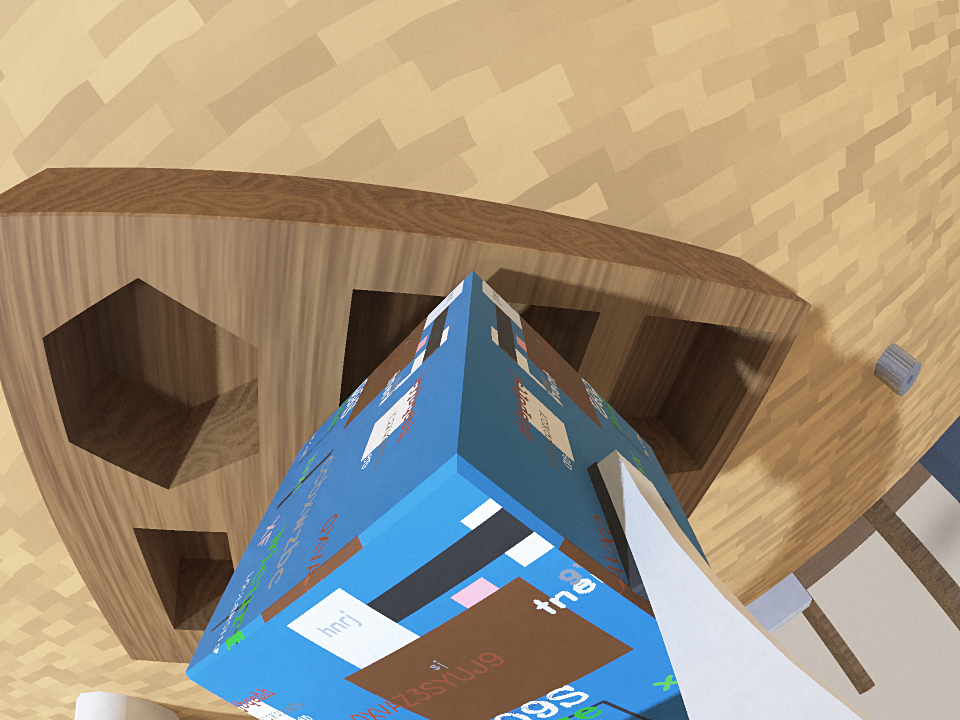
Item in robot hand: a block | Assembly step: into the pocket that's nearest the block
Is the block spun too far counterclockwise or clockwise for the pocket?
Clockwise
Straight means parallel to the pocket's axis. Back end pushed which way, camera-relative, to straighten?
Away from the camera.
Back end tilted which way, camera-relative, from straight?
Toward the camera.
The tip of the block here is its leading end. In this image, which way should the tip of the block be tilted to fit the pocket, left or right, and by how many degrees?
Left, 13 degrees
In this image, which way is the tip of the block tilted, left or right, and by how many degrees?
Right, 13 degrees
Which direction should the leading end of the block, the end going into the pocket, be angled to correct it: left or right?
left
